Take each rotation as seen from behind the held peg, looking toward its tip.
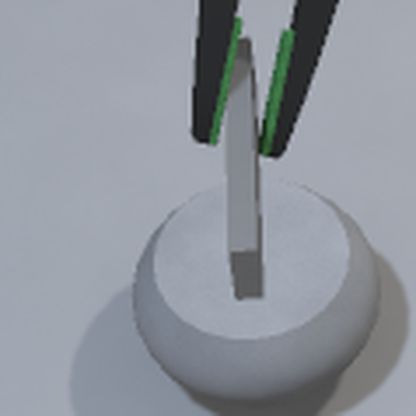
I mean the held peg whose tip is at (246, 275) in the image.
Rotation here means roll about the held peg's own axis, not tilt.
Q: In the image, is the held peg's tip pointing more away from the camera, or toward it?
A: toward
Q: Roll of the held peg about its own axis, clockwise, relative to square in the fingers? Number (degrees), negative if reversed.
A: 23
